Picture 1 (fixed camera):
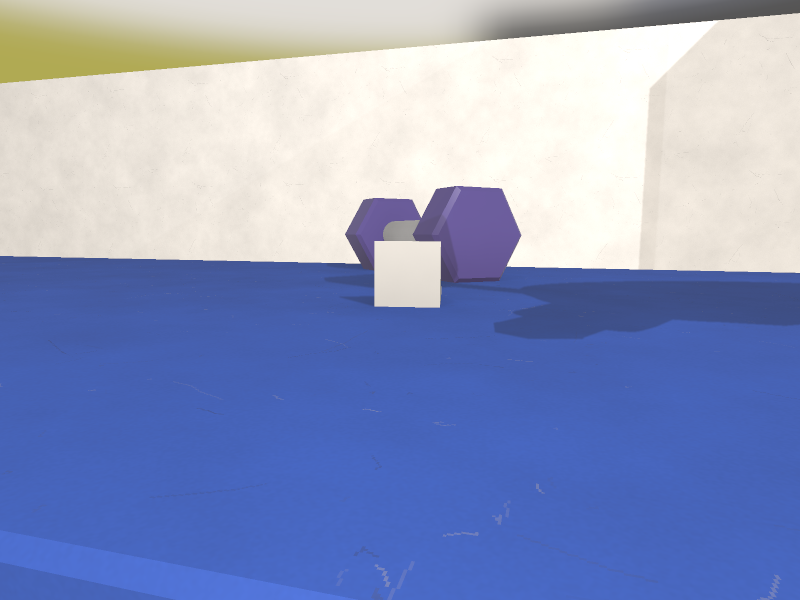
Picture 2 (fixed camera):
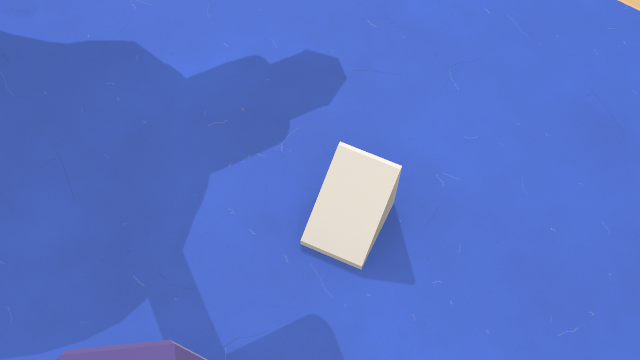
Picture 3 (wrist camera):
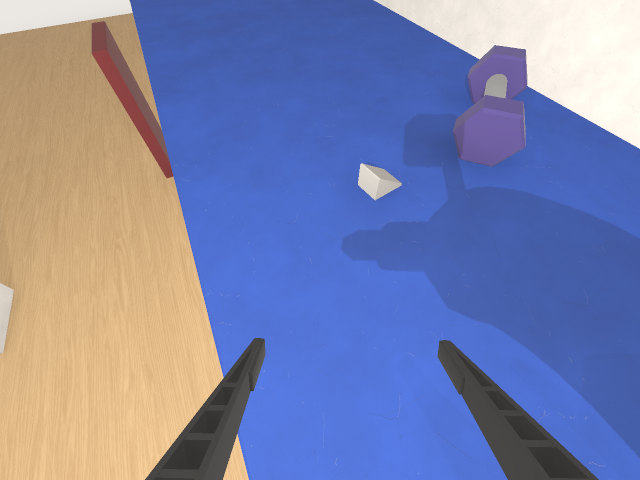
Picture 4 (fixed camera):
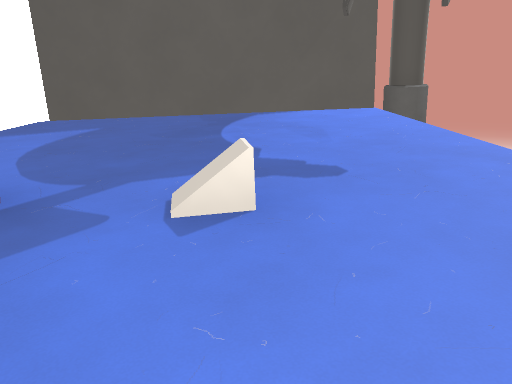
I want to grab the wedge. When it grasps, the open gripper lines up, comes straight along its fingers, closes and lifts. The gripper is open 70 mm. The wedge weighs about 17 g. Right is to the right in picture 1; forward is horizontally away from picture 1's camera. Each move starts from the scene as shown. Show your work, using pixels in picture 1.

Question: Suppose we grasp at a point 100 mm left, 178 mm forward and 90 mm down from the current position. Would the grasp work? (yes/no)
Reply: Open fingertips: (405, 273) and (489, 266)
Their height above the table: 15 mm
Way in: a finger hits the wedge at (410, 257).
Answer: no

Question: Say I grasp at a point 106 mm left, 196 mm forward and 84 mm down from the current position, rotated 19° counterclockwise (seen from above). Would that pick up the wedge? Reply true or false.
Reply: Open fingertips: (413, 258) and (456, 254)
Their height above the table: 21 mm
Way in: a finger hits the wedge at (436, 246).
Answer: false
